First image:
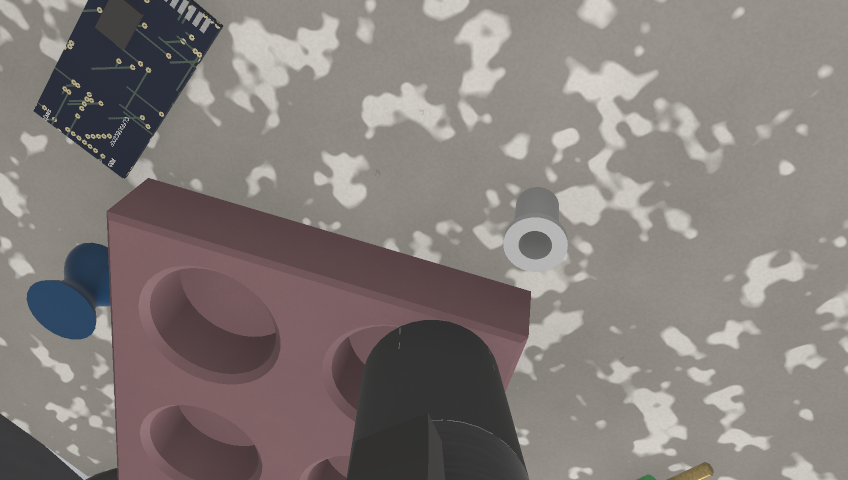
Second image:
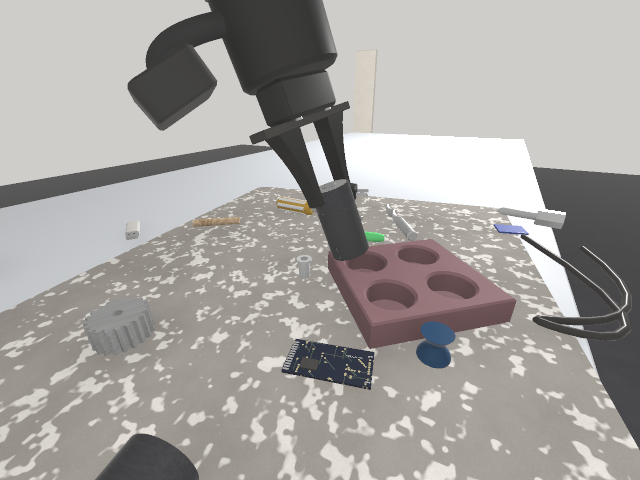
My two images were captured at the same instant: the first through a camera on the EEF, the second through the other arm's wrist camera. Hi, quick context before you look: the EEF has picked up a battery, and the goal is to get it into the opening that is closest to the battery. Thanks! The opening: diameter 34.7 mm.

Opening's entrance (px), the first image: [394, 384]
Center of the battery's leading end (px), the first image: [430, 382]
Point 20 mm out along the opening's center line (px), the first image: [376, 444]
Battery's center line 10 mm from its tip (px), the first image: [432, 404]
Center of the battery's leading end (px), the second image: [350, 251]
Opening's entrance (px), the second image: [365, 260]
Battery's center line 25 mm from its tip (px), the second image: [342, 225]
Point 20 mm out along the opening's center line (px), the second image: [366, 240]
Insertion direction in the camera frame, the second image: [0.01, 0.91, 0.42]
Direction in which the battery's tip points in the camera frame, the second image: [0.33, 0.88, 0.36]
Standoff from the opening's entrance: 6.6 mm
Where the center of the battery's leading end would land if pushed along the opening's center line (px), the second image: [350, 257]
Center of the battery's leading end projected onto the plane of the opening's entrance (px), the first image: [435, 364]

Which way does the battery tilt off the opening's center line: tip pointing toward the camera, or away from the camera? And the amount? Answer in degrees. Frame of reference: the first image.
17° away

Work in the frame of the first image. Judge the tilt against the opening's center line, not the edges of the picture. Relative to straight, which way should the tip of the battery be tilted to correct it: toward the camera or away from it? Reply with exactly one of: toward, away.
toward

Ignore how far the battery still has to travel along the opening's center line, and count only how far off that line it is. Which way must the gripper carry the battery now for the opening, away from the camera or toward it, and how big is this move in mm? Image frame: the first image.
Away from the camera, 10.4 mm.

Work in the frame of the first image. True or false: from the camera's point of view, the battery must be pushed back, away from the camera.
True

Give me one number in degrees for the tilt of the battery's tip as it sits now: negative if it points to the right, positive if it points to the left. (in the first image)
+7°

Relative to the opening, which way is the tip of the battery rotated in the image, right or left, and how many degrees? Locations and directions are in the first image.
Left, 7 degrees
